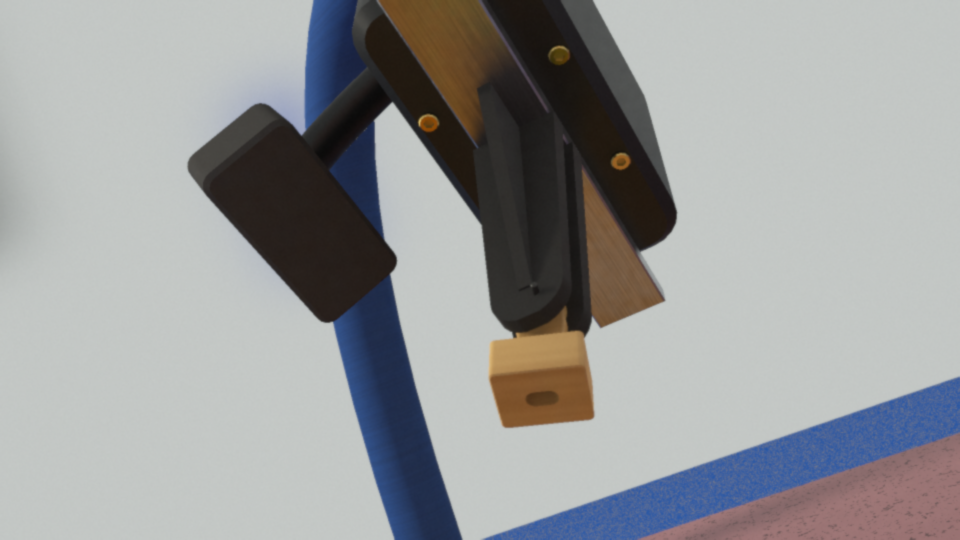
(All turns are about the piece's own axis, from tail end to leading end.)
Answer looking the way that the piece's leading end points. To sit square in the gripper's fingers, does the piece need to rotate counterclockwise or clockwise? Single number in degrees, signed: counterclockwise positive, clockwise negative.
-18.8

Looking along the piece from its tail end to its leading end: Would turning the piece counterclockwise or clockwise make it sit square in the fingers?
Clockwise

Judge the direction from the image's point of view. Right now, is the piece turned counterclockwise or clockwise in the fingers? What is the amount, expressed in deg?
Clockwise, 18.8°
